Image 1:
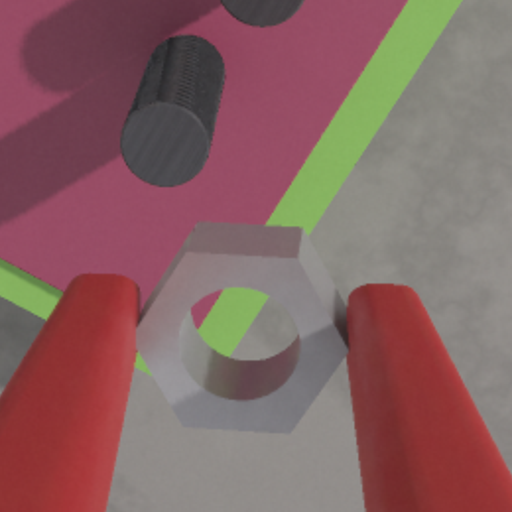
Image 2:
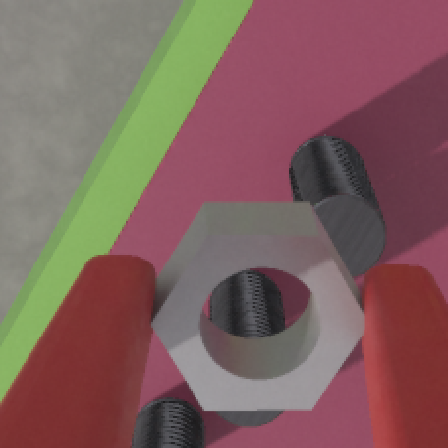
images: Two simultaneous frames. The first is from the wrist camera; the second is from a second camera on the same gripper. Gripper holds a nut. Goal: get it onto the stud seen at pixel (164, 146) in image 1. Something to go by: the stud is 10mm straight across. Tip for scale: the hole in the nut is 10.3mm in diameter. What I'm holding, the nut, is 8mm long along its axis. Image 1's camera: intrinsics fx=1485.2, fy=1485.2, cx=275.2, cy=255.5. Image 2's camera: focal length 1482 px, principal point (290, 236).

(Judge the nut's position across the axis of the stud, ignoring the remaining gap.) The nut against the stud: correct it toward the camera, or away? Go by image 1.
toward the camera

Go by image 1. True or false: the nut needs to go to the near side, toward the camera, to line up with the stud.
True

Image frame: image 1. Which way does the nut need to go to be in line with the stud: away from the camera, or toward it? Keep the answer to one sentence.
It needs to go toward the camera.

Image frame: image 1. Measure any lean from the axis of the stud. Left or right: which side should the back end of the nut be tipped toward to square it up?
Right

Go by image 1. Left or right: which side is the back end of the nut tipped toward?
Left

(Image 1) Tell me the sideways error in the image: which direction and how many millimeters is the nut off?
Right, 11.1 mm

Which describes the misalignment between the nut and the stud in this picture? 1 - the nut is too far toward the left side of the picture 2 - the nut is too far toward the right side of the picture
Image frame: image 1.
2

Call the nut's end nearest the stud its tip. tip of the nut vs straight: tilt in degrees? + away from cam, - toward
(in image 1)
+3°
